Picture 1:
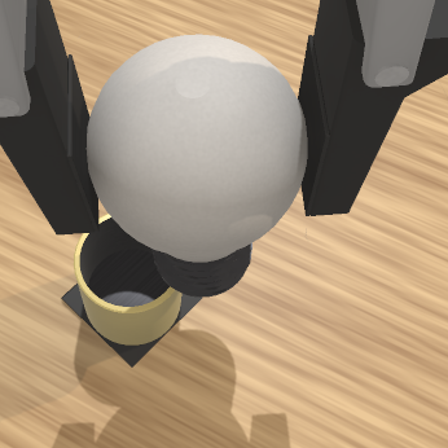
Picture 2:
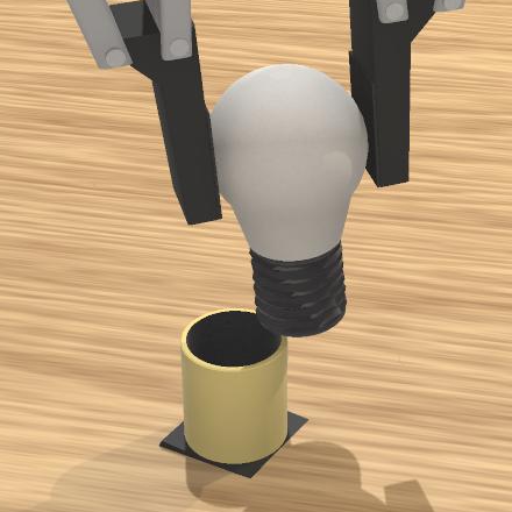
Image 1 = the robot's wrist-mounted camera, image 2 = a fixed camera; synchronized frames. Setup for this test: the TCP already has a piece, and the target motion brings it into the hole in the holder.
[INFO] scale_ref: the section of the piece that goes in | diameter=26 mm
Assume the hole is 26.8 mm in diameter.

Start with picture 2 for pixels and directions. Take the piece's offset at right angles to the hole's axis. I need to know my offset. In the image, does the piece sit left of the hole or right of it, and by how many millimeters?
Right of it, 19.0 mm
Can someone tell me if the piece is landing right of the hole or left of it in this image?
It's landing right of it.
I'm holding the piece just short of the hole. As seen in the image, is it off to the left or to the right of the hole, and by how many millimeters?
To the right, 19.0 mm
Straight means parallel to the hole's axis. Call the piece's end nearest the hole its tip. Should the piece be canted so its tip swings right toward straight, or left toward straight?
Left
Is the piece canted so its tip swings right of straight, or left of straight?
Right
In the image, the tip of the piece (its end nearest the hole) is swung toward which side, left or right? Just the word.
right
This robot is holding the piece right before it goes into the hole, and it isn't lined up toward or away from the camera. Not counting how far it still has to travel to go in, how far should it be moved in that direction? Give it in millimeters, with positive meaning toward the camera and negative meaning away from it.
+2.9 mm
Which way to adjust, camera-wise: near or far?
Near.
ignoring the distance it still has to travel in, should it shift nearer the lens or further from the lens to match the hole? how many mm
nearer the lens, 2.9 mm
